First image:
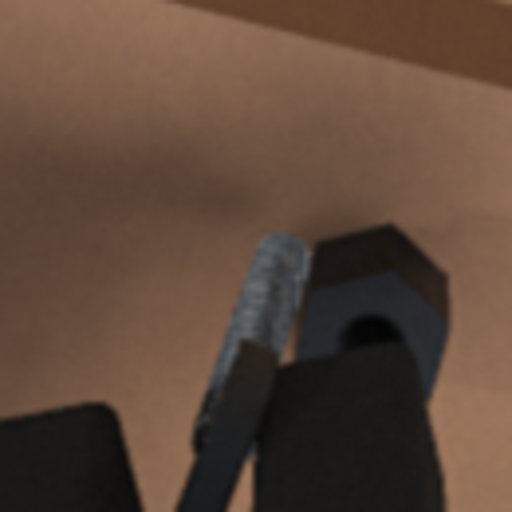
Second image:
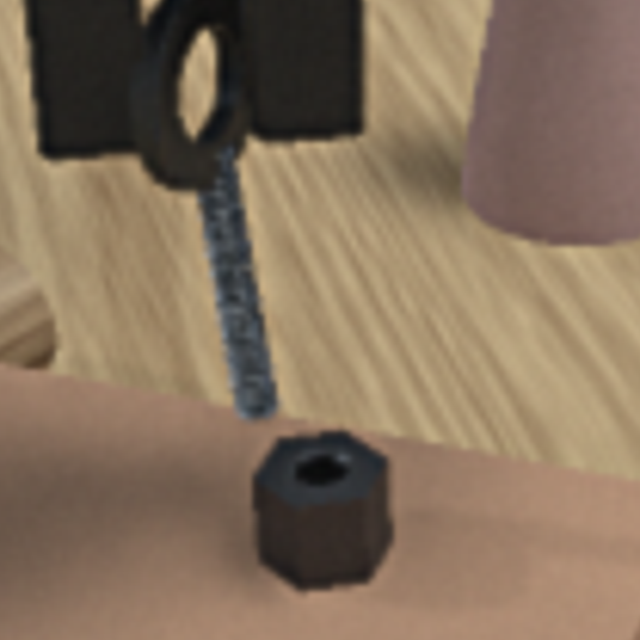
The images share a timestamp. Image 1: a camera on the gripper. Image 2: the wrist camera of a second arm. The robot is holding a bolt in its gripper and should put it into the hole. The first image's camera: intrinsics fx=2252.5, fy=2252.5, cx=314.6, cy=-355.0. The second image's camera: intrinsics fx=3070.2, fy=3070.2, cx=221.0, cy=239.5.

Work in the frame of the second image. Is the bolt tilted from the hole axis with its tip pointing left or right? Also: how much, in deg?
5.0 degrees right
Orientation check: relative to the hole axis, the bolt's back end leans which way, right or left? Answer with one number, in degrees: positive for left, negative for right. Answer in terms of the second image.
5.0
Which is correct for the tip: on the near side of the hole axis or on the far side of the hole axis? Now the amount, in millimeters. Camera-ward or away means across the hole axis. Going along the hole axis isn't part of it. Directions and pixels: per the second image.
8.0 mm to the far side
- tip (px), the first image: (282, 256)
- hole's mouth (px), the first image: (371, 347)
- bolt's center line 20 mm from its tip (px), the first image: (239, 390)
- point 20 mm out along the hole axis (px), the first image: (367, 487)
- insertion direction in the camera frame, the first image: [0.04, -0.13, 0.99]
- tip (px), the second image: (257, 410)
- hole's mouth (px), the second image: (320, 467)
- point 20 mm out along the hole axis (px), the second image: (308, 268)
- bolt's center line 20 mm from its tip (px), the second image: (223, 216)
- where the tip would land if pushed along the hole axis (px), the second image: (258, 417)
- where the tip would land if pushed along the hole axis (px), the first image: (283, 252)
